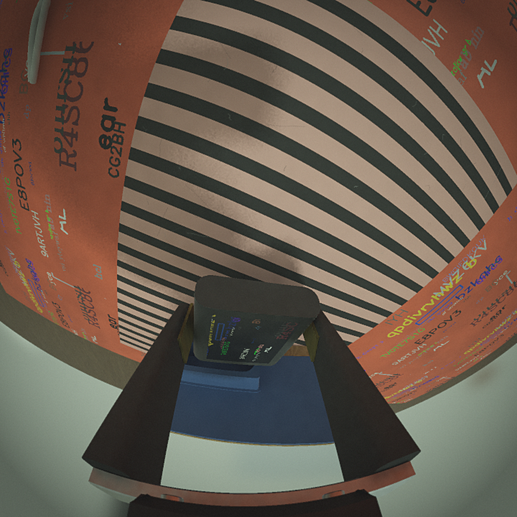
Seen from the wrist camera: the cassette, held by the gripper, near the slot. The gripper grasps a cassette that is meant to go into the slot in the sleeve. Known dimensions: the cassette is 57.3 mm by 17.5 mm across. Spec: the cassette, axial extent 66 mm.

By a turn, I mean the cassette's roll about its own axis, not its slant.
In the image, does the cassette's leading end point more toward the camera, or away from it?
away
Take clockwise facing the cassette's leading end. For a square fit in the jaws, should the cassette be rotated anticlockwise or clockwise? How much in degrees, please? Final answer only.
1° clockwise
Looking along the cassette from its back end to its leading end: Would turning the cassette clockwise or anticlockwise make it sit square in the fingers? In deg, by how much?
1° anticlockwise
